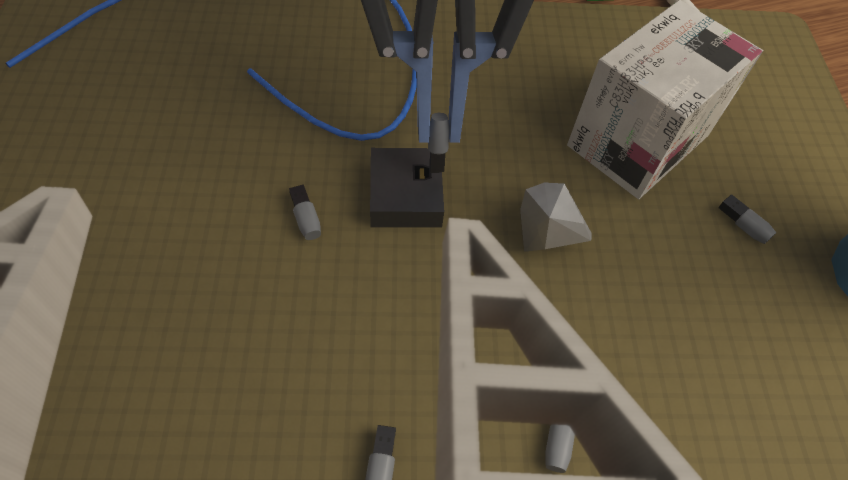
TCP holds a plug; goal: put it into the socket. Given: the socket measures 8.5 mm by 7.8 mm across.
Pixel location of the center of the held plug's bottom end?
(436, 168)
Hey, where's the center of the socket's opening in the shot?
(422, 172)
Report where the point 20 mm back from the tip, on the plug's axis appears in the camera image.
(438, 135)
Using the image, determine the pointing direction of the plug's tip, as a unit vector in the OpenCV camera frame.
[-0.03, 0.77, 0.64]
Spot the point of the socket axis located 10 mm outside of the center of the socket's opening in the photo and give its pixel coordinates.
(423, 160)
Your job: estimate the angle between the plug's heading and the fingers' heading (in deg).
0
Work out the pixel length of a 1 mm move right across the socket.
1.9
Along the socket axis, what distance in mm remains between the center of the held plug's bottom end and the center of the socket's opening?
7.3 mm
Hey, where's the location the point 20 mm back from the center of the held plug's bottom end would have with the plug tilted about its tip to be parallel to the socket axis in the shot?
(439, 143)
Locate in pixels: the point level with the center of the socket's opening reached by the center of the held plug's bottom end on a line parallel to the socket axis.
(435, 177)
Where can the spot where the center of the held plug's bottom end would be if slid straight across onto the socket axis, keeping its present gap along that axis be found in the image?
(422, 163)
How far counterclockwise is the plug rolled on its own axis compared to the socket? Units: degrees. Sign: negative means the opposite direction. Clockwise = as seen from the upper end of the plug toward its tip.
0
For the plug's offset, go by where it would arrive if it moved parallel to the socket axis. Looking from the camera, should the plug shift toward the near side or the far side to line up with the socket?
Far side
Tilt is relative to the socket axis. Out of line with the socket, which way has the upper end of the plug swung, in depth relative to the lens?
Away from the lens
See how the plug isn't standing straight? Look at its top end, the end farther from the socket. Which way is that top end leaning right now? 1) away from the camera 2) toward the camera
1
